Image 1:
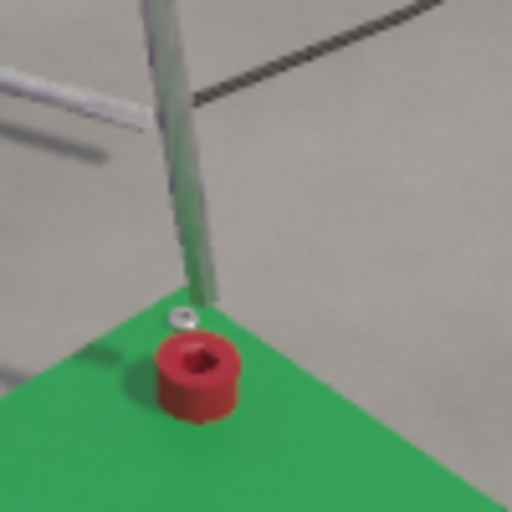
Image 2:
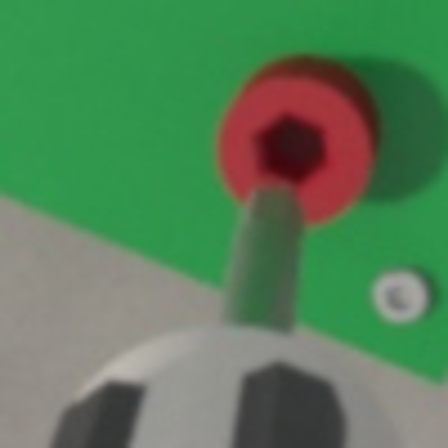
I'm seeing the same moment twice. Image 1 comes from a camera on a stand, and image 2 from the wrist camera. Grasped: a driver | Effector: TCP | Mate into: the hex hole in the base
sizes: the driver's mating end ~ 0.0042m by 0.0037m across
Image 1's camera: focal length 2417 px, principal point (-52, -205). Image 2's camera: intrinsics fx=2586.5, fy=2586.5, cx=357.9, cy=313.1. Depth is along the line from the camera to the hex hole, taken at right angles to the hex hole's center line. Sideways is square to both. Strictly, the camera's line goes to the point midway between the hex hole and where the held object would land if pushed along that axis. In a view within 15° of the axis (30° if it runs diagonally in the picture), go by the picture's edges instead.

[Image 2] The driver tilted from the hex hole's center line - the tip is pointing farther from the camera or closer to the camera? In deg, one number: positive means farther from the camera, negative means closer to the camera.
7
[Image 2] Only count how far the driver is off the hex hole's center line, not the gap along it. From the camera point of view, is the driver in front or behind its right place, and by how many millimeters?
Behind, 1.2 mm
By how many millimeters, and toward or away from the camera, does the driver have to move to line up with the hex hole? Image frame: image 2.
1.2 mm toward the camera.
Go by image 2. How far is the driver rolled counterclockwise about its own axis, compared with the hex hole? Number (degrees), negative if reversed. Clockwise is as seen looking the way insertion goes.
22
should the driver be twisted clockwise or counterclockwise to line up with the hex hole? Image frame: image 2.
clockwise
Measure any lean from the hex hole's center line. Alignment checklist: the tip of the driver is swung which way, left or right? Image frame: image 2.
left
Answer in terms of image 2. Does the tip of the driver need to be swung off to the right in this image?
Yes.
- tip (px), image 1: (204, 298)
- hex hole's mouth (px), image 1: (198, 358)
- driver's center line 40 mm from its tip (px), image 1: (164, 41)
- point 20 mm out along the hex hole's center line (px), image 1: (202, 233)
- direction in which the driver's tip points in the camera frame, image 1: [0.17, 0.86, 0.49]
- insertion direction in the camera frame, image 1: [0.02, 0.88, 0.48]
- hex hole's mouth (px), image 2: (293, 153)
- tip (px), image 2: (273, 211)
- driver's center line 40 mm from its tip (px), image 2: (244, 398)
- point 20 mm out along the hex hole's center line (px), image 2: (244, 248)
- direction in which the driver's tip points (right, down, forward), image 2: [0.00, -0.27, 0.96]
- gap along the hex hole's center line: 8.8 mm
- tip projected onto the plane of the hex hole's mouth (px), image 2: (293, 171)
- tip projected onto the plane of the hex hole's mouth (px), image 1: (202, 352)
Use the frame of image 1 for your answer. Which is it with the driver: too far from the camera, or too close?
Too far from the camera, 1.2 mm.
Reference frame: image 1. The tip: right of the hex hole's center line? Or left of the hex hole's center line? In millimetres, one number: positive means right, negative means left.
0.5
